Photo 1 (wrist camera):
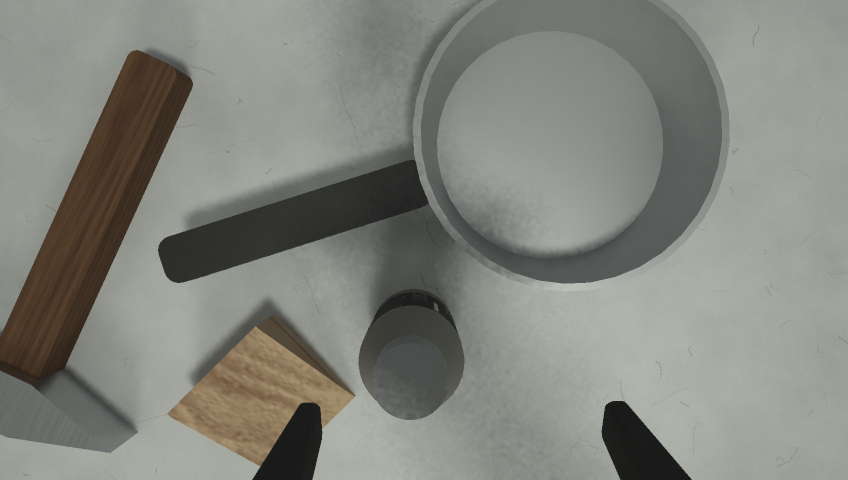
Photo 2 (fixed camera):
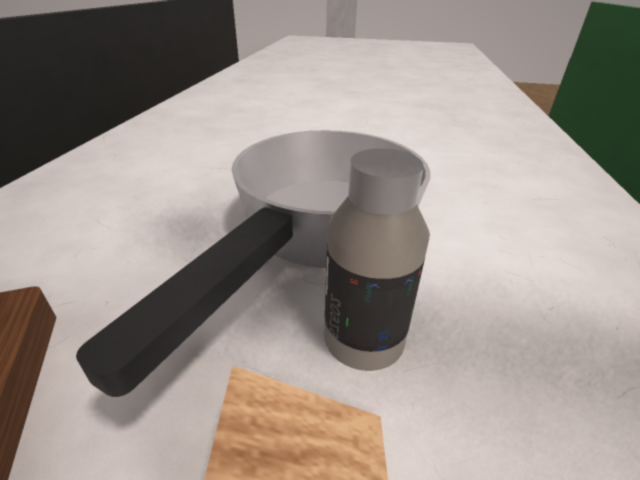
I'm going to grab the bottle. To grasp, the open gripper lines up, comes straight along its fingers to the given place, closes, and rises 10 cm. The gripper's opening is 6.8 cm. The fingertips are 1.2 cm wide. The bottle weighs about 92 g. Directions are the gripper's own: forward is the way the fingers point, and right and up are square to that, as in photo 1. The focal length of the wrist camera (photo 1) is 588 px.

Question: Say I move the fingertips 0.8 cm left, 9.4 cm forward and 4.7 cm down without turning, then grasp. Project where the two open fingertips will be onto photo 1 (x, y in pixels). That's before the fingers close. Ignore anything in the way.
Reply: (344, 364) and (506, 364)

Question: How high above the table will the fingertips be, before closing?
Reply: 6.8 cm

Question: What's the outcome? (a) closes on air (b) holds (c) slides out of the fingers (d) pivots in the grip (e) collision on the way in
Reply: b

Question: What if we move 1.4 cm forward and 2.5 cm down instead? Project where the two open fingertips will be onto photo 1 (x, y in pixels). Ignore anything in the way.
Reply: (335, 462) and (578, 461)

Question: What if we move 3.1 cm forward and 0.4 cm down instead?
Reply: (338, 364) and (571, 363)

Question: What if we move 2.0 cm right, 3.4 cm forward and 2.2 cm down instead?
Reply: (407, 404) and (627, 403)

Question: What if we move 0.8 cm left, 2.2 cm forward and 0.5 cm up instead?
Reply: (302, 351) and (551, 350)

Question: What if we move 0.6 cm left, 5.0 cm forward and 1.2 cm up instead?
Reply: (325, 284) and (542, 283)
